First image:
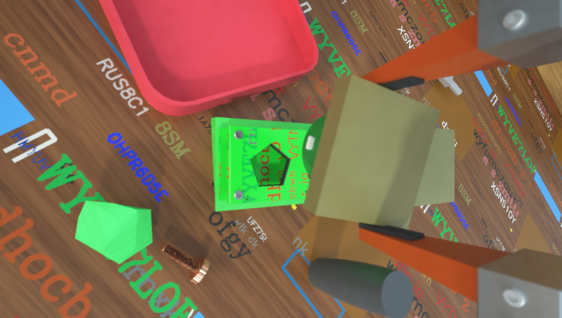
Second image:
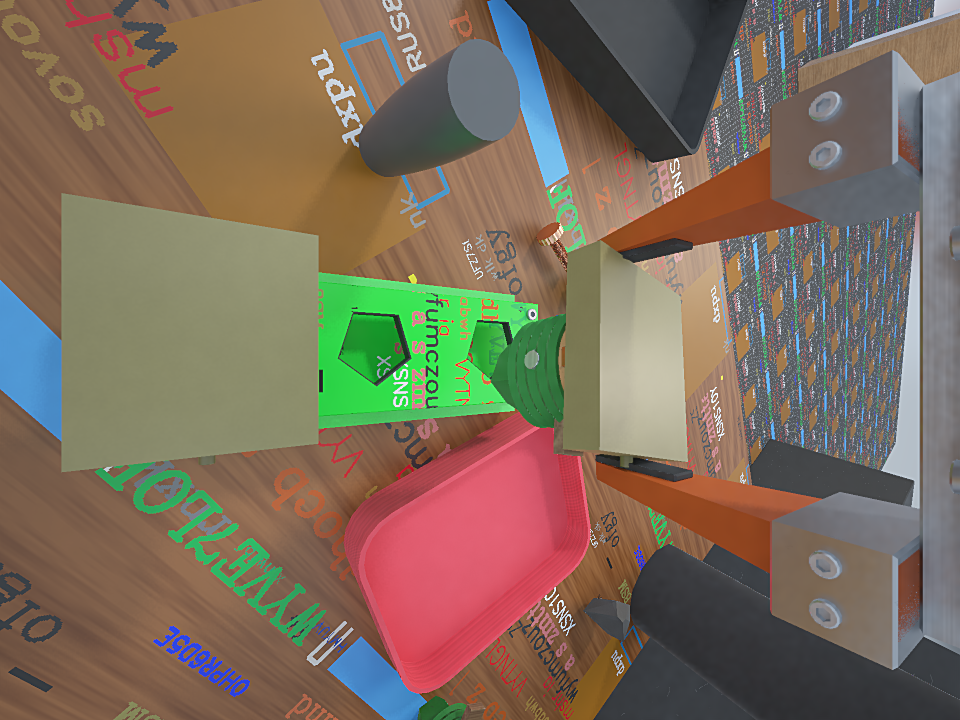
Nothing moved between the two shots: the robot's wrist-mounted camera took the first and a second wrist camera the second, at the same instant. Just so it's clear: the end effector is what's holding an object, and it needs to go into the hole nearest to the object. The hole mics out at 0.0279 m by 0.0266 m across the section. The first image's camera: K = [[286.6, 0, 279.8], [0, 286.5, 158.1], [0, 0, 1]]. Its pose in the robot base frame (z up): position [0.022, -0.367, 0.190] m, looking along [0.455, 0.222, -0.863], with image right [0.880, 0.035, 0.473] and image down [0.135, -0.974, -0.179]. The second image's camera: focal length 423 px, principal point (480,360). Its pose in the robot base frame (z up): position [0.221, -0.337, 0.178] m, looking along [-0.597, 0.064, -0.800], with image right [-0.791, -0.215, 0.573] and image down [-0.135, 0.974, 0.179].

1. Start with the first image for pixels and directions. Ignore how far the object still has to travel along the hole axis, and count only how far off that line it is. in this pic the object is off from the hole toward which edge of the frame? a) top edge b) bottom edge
a

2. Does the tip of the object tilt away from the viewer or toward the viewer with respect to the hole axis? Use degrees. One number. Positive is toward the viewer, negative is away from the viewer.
-7

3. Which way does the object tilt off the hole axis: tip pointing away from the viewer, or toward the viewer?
Away

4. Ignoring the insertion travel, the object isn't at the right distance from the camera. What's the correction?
Bring it closer to the camera.

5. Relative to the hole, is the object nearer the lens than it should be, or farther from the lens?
Farther

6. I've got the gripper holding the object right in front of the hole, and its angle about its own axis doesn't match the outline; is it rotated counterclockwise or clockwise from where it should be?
It's rotated 12° clockwise from where it should be.

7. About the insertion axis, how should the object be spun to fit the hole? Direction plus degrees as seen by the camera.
CCW 12°

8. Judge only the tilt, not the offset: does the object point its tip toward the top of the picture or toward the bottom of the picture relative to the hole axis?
Up

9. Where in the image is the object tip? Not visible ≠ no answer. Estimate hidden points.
(316,146)

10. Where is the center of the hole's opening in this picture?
(271,166)

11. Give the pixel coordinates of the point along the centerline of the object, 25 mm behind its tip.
(340,151)

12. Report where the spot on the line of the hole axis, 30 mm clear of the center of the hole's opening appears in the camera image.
(296,168)

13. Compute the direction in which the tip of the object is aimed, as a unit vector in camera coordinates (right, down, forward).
[-0.37, -0.13, 0.92]

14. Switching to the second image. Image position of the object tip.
(507,378)

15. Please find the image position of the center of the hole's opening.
(493,348)

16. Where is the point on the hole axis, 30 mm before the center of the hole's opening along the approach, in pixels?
(539,346)

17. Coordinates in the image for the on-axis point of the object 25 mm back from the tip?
(561,371)

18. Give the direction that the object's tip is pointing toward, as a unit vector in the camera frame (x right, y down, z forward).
[-0.67, 0.13, 0.73]

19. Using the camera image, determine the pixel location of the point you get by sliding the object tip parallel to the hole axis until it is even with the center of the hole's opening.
(466,376)

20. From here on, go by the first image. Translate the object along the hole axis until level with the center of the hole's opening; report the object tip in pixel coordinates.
(291,148)

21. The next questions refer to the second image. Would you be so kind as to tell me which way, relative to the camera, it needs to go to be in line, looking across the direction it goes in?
Away from the camera

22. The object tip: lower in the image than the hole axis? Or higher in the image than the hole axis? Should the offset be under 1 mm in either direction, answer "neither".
Lower

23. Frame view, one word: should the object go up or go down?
up

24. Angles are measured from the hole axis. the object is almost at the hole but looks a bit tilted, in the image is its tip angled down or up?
its tip is angled down.

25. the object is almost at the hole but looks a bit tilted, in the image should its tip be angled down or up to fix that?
its tip should be angled up.
